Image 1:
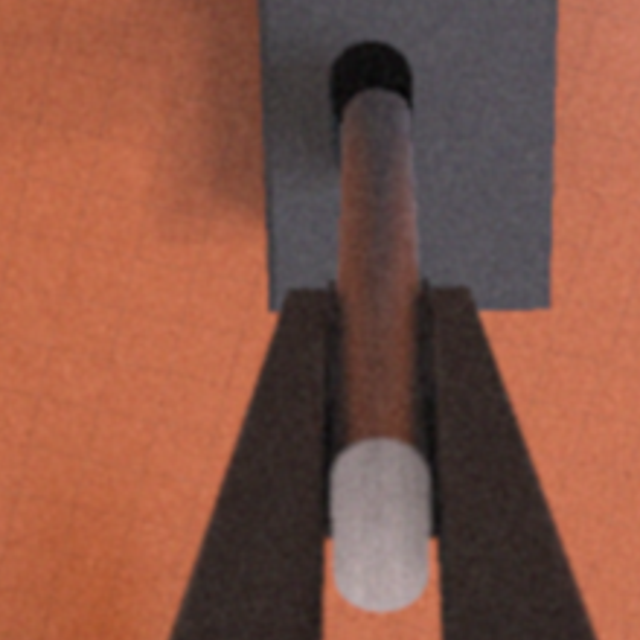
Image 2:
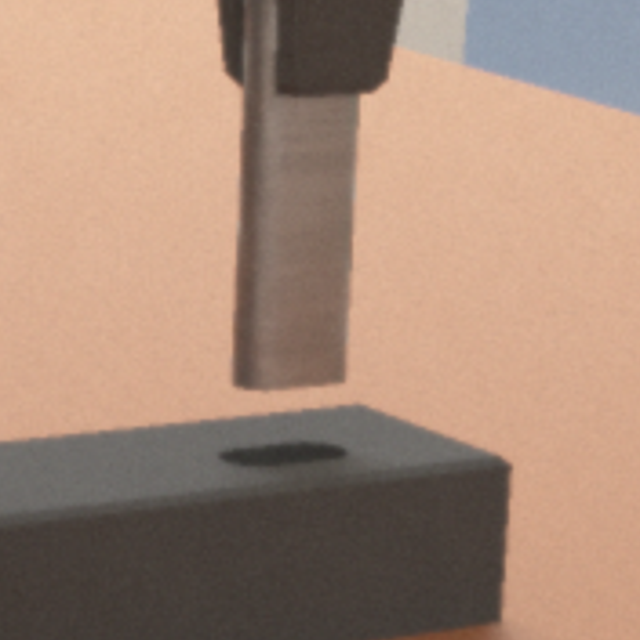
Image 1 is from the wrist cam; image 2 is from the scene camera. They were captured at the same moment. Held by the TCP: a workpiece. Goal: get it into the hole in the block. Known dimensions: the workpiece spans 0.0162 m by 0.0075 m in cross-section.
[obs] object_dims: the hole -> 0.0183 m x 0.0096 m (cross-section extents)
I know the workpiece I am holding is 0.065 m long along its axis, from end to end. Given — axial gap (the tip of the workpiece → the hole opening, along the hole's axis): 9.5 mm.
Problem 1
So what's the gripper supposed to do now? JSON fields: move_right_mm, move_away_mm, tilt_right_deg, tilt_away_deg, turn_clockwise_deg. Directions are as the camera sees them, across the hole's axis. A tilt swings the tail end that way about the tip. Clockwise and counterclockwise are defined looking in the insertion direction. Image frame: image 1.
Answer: {"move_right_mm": -0.6, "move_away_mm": -0.7, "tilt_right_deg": 0, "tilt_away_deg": 0, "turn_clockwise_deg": 0}
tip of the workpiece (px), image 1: (377, 155)
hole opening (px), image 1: (371, 113)
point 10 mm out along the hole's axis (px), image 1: (371, 151)
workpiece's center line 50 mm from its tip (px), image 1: (379, 416)
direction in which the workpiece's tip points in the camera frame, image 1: [0.00, -0.35, 0.94]
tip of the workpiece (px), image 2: (288, 382)
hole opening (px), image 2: (283, 454)
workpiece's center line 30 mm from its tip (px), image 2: (299, 153)
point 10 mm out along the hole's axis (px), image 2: (286, 379)
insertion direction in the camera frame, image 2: [-0.01, 0.97, 0.23]
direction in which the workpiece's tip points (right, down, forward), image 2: [-0.01, 0.97, 0.23]
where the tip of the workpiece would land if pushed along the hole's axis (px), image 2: (285, 452)
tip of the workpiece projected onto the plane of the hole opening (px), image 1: (376, 119)
